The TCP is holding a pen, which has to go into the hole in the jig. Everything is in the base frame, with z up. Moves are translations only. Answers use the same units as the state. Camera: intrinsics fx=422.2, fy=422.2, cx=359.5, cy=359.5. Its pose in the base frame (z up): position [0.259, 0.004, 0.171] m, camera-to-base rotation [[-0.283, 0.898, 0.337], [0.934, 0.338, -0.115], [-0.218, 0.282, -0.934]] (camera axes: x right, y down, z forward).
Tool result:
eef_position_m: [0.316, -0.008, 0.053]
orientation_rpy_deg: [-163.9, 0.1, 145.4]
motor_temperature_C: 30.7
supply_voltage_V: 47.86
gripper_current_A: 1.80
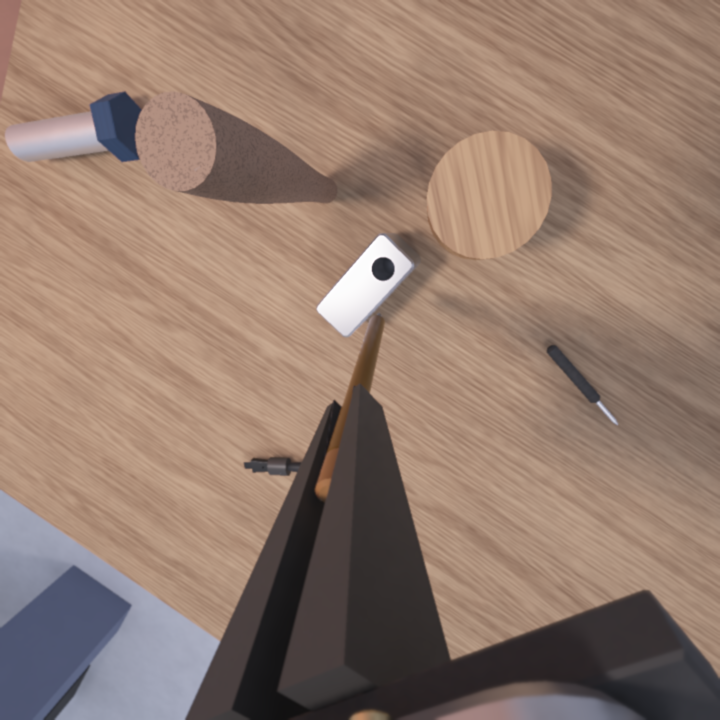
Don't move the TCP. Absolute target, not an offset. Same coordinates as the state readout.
[0.316, -0.008, 0.053]
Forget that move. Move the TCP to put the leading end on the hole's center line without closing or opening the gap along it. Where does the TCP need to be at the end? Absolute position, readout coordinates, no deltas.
[0.297, -0.015, 0.053]
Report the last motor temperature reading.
30.7 C
